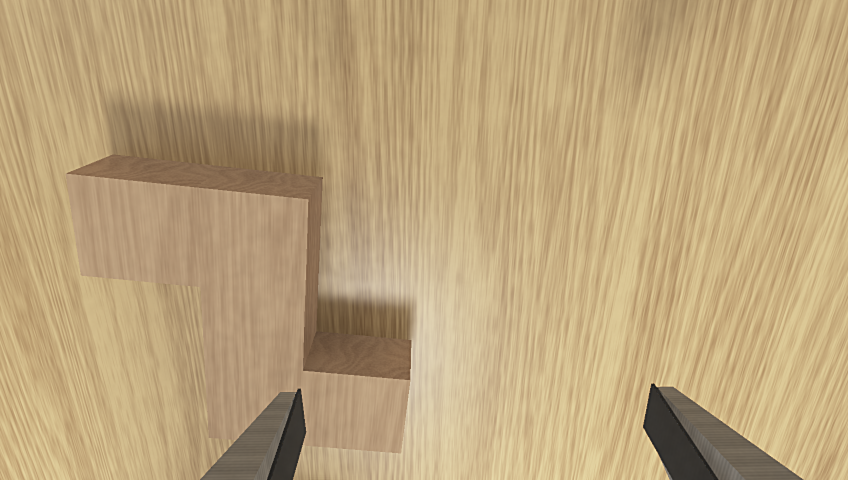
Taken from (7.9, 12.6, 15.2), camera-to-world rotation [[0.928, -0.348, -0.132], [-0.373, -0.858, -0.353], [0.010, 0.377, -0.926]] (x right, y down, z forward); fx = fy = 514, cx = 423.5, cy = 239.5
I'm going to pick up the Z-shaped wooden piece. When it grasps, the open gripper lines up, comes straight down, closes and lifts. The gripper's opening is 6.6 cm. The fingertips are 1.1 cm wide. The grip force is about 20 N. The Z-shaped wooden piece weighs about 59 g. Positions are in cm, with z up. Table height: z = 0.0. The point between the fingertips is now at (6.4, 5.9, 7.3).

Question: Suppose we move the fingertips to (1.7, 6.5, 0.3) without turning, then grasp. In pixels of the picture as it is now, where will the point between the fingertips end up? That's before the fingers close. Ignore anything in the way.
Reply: (312, 294)

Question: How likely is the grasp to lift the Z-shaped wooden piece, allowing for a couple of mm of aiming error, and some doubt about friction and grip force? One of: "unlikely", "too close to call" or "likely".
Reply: likely
